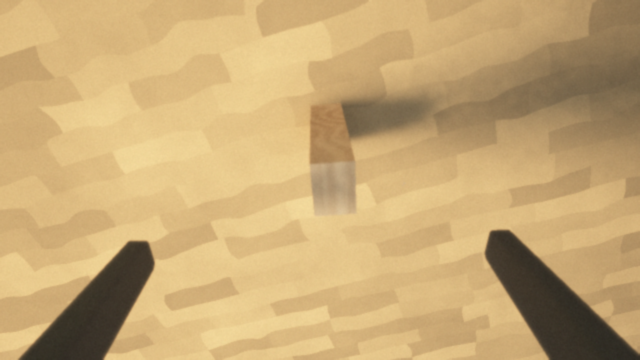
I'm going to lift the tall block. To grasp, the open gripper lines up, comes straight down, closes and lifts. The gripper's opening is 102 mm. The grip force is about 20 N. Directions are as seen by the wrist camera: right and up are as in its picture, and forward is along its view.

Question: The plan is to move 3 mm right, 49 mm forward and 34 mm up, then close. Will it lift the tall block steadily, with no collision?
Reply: Yes.

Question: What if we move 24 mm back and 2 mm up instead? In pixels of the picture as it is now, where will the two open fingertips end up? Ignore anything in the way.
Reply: [102, 266] and [535, 253]

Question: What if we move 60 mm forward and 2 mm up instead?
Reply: [212, 221] and [427, 215]
